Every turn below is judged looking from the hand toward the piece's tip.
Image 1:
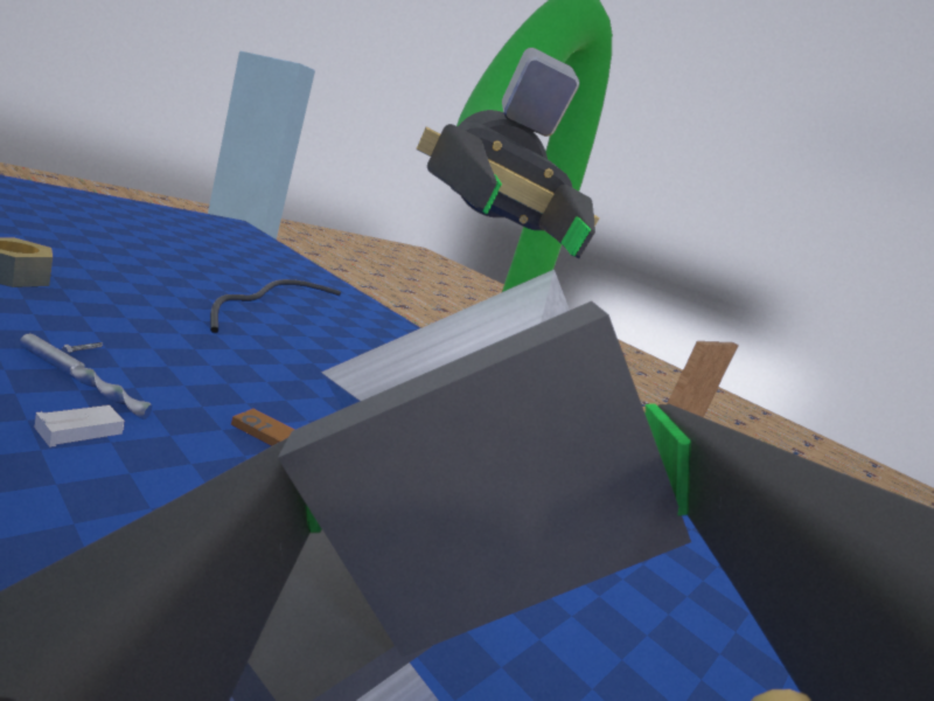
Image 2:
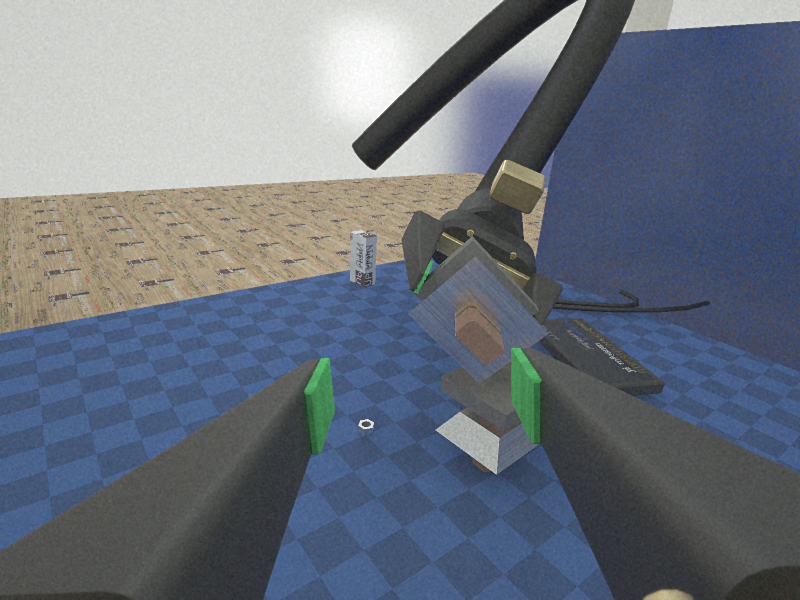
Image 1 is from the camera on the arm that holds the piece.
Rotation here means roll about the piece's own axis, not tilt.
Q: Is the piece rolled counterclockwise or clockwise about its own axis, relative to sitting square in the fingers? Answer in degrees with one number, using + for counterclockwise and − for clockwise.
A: 20
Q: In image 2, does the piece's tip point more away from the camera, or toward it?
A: toward
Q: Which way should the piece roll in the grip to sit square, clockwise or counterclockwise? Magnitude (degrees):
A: clockwise, 20°
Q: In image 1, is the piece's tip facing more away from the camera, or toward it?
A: away
